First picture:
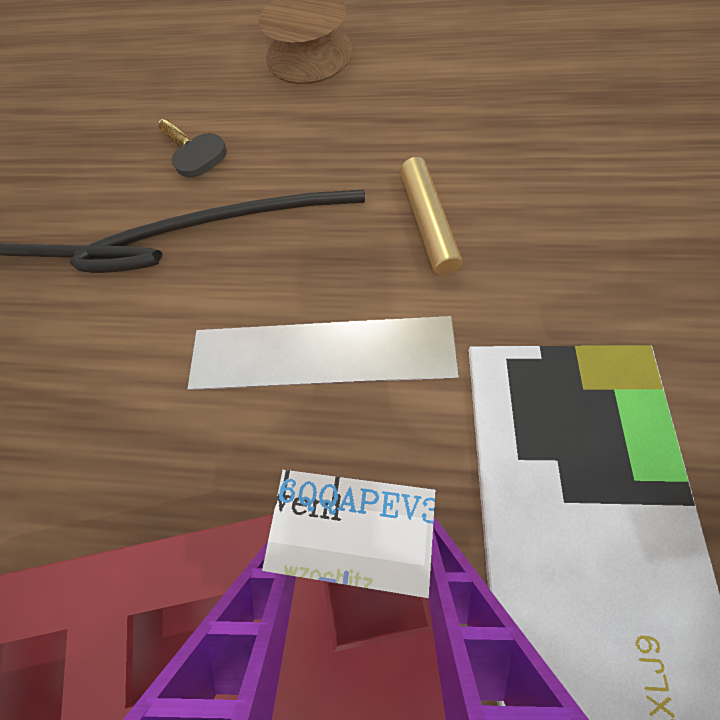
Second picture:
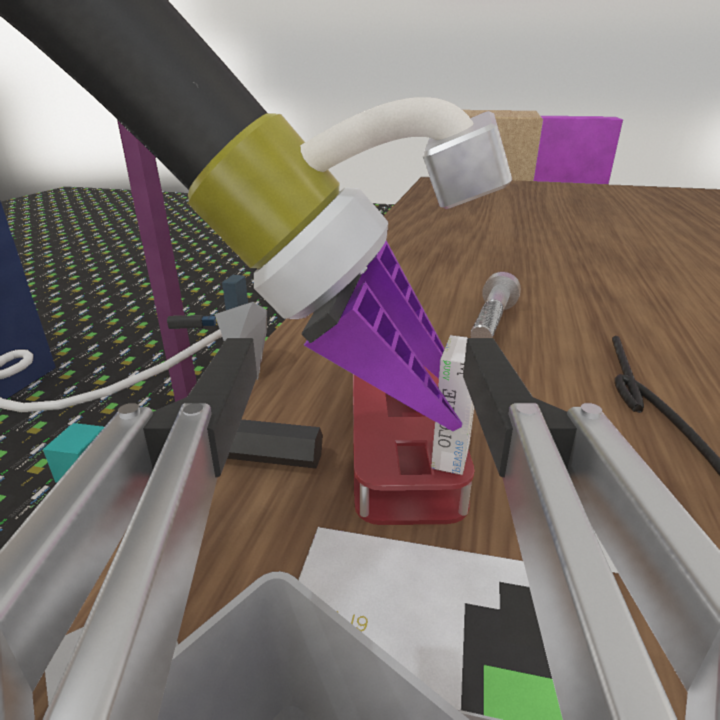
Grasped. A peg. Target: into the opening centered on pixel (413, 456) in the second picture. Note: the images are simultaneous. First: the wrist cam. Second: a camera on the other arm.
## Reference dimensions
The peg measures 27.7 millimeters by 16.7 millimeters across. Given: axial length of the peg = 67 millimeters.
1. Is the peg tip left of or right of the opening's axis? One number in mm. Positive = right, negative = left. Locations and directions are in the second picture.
21
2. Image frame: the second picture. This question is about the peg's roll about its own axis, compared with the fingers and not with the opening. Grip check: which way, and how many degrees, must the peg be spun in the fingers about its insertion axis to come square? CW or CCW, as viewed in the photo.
CCW 7°
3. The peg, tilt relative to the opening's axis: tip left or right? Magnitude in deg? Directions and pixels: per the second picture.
0°
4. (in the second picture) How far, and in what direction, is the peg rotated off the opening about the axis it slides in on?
19 degrees clockwise
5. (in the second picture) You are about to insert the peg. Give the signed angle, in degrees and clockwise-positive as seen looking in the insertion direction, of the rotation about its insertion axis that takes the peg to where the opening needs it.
-19°
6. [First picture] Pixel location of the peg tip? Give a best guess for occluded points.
(370, 532)
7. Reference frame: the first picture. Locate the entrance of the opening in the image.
(376, 604)
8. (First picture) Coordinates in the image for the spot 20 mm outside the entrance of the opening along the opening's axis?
(373, 616)
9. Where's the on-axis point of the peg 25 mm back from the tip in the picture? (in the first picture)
(365, 531)
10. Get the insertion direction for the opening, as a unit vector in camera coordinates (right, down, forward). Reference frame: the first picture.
[0.08, 0.39, 0.92]
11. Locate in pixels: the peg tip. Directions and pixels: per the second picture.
(451, 455)
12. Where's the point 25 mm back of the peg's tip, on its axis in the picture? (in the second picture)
(454, 418)
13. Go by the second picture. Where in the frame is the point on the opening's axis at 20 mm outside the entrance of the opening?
(415, 428)
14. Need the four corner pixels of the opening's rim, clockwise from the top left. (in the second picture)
(396, 441), (425, 441), (432, 473), (400, 473)
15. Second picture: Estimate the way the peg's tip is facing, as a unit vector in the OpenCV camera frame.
[0.00, 0.88, 0.48]
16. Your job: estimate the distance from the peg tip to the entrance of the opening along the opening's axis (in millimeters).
3
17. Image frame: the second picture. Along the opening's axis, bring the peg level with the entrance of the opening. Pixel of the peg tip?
(450, 459)
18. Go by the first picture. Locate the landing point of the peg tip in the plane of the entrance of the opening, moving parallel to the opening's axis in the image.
(371, 532)
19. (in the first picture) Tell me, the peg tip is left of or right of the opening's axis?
Left
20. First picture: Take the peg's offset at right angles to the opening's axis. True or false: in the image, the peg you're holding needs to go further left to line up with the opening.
False
